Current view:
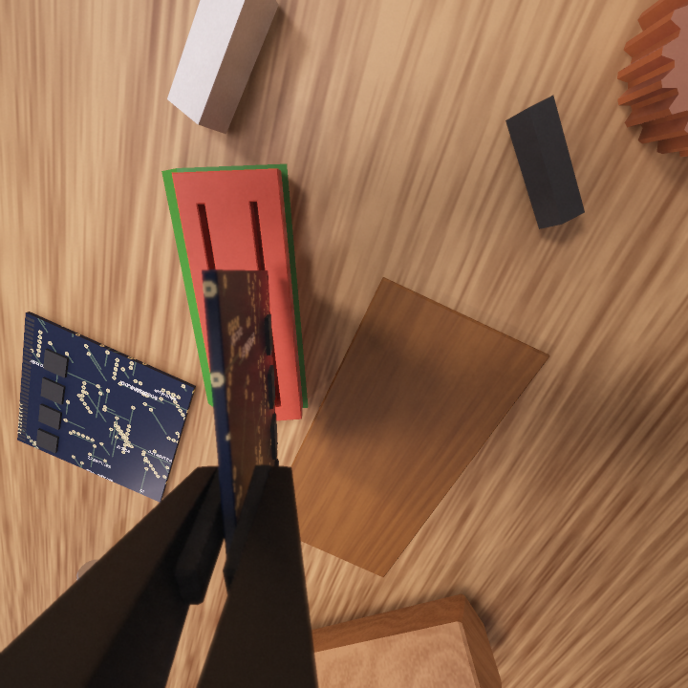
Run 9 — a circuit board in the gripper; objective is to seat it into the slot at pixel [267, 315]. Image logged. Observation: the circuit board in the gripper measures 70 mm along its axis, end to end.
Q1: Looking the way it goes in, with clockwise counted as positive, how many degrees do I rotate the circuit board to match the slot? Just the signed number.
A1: -3
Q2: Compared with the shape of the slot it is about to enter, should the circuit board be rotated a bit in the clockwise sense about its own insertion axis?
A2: No
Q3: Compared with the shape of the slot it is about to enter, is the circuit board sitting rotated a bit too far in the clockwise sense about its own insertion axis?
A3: Yes
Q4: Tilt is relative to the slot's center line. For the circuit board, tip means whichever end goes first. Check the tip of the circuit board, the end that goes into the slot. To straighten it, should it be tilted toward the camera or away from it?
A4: Toward the camera
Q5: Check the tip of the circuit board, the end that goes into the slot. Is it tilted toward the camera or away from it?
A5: Away from it
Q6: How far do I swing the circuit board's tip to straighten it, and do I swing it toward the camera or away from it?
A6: 11°, toward the camera
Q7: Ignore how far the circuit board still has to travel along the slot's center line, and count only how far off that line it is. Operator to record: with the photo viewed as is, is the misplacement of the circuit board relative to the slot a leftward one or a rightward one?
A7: Rightward
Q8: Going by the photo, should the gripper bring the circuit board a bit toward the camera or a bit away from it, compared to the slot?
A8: A bit toward the camera, 16.4 mm.
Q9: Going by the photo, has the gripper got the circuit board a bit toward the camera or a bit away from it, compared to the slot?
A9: A bit away from the camera, 16.4 mm.
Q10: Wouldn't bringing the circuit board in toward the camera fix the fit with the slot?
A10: Yes
